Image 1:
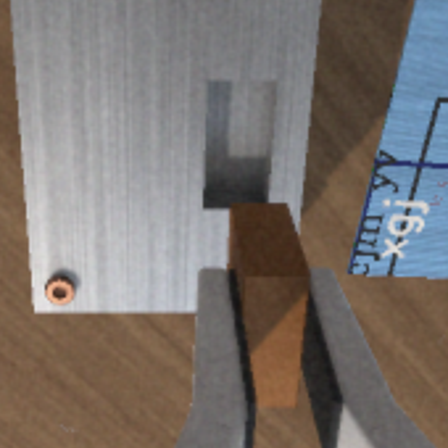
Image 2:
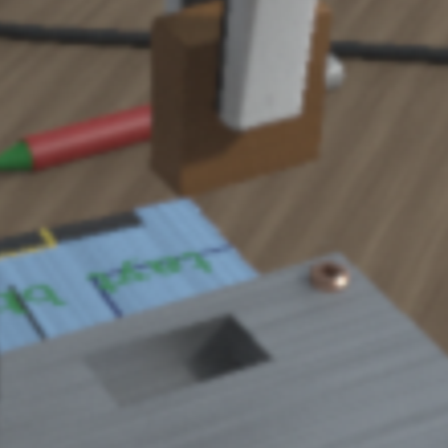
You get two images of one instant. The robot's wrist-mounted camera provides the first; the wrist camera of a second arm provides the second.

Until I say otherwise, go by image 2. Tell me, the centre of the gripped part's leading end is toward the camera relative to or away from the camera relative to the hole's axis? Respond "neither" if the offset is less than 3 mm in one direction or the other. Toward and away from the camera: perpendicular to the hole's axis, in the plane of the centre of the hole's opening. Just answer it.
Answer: away

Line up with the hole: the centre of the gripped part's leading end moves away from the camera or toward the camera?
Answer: toward

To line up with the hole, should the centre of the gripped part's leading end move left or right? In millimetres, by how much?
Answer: left, 6 mm

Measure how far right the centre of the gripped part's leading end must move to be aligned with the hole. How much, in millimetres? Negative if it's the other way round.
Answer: -6
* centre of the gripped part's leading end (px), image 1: (254, 264)
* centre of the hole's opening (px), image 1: (238, 147)
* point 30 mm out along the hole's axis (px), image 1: (256, 222)
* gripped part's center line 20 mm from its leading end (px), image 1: (269, 334)
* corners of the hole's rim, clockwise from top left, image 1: (207, 80), (277, 80), (268, 209), (202, 209)
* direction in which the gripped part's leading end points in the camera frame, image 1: [0.01, -0.49, 0.87]
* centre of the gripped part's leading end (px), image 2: (234, 165)
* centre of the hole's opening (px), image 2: (177, 358)
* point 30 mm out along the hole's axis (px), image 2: (187, 179)
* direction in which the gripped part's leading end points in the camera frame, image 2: [0.02, 0.78, 0.62]
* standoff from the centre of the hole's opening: 30 mm
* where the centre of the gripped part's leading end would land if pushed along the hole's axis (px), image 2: (221, 344)
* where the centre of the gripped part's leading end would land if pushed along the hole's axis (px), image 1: (237, 184)
